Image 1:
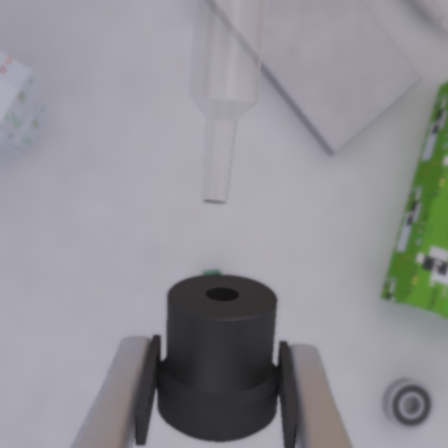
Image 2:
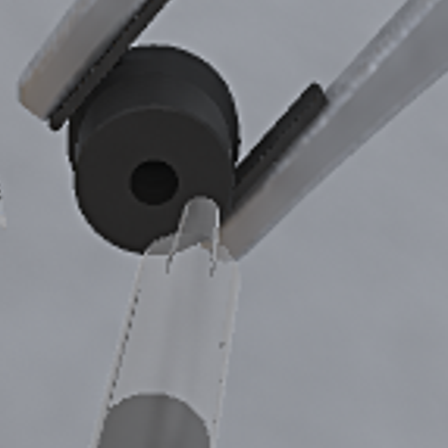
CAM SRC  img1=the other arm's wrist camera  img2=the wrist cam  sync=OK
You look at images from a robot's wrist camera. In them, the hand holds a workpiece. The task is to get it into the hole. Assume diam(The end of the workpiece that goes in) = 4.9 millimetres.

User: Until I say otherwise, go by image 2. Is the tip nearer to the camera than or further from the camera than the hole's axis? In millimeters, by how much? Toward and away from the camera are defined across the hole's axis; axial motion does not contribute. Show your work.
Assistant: Image 2: tip at [201, 213], hole at [154, 182]
Image 1: tip at [214, 201], hole at [222, 294]
Let g be the gap along the axis, d the offset away from image 2's camera, and s the offset to the right in image 2
s ≈ 5.3 mm
In image 2 it looks 3.4 mm out along the axis: 0.34 g + 0.94 d - 0.04 s = 3.4
In image 1 it looks 14.5 mm out along the axis: 0.91 g + 0.3 d - 0.28 s = 14.5
Solving: g = 18.5 mm, d = -2.9 mm
Answer: nearer, 2.9 mm
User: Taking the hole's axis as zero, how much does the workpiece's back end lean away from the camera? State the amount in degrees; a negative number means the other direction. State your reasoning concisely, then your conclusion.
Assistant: If it were straight, the workpiece would be seen about 21° from end-on
It's seen about 26° from end-on
Its back end leans 26 - 21 = 5° further from the camera, so its tip points nearer to the camera
Answer: 5
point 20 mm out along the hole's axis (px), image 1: [227, 183]
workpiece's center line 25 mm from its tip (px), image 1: [228, 37]
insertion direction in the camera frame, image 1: [-0.05, 0.93, 0.35]
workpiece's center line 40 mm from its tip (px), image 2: [162, 402]
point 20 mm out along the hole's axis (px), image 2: [154, 243]
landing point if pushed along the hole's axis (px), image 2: [197, 159]
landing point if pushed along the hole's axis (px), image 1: [209, 307]
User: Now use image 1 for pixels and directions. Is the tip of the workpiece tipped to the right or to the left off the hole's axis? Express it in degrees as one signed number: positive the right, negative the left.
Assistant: -2
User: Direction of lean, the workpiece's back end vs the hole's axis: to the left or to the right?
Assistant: right
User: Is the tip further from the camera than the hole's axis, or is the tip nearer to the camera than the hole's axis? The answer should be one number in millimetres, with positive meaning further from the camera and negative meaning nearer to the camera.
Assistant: -5.6
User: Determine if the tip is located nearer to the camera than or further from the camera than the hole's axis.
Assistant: nearer
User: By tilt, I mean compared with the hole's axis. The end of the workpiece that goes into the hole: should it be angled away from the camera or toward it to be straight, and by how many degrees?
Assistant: Away from the camera, 8°
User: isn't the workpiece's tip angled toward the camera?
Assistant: yes
